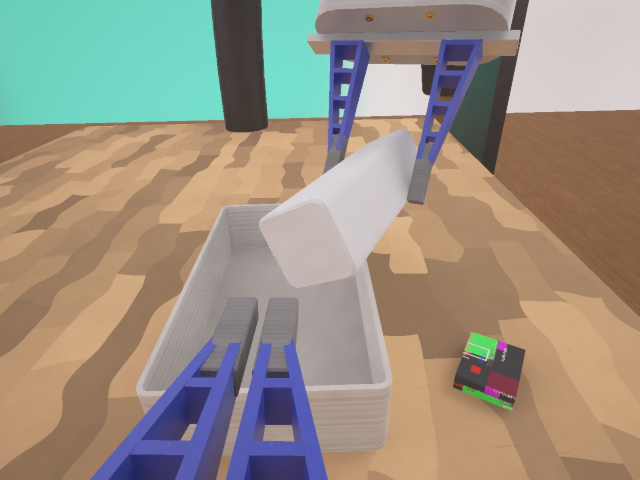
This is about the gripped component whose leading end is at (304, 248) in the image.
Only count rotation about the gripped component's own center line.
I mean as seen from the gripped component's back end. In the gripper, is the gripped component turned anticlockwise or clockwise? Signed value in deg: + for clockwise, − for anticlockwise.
28
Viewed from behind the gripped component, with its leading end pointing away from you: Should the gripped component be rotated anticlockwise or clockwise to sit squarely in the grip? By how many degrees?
28 degrees anticlockwise
